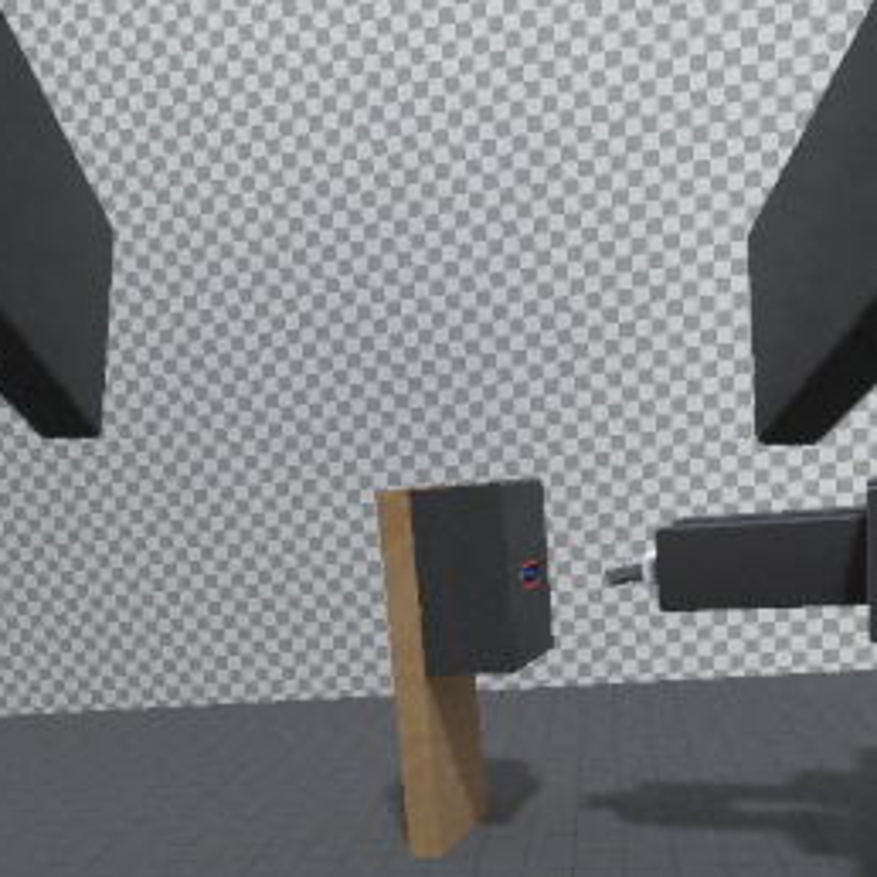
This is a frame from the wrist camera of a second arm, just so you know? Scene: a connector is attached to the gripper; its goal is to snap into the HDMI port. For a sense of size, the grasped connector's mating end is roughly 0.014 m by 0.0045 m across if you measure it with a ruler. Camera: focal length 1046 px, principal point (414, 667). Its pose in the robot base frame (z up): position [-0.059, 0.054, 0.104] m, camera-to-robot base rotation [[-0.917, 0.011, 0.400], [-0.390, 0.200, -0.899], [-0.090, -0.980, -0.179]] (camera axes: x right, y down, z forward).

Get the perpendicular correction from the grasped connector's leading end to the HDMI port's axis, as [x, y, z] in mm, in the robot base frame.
[0.0, -9.9, 0.4]
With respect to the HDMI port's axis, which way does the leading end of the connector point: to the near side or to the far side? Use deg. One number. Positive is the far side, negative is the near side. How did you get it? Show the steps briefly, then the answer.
If it were straight, the connector would be seen about 77° from end-on
It's seen about 79° from end-on
Its back end leans 79 - 77 = 2° to the far side, so its leading end points to the near side
=> -2
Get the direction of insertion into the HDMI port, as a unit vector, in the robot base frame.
[1.00, 0.00, 0.00]
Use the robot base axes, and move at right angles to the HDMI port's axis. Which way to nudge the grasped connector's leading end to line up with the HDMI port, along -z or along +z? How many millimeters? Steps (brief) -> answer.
Move toward the bottom of the picture ≈ -1.4 mm, along [0.00, 0.11, -0.99]
Move to the far side ≈ 9.8 mm, along [0.00, -0.99, -0.11]
z: -1.4 × -0.99 + 9.8 × -0.11 = 0.3 mm
=> 0.3 mm +z
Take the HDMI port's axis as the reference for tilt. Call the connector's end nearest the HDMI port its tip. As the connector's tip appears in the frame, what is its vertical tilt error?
Tip tilted down
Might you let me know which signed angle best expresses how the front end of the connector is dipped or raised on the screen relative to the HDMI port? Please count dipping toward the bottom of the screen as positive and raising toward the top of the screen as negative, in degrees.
+8°
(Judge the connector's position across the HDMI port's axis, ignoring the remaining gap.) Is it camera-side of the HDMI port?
Yes.
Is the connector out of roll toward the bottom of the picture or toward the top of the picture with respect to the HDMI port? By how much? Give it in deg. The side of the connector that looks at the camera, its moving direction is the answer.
Can't tell exactly from this view: probably between 23° up and 6° down. I'd look again from closer, or from another side.
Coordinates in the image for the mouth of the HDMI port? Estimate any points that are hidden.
(530, 574)
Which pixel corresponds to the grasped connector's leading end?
(611, 575)
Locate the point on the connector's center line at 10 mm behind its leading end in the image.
(650, 568)
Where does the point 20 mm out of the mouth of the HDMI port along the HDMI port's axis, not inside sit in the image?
(603, 570)
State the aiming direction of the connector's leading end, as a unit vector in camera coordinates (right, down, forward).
[-0.91, 0.15, 0.38]
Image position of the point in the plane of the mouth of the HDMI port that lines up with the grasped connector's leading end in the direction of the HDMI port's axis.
(520, 579)
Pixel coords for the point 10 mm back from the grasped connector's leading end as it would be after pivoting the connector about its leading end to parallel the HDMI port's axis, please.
(651, 573)
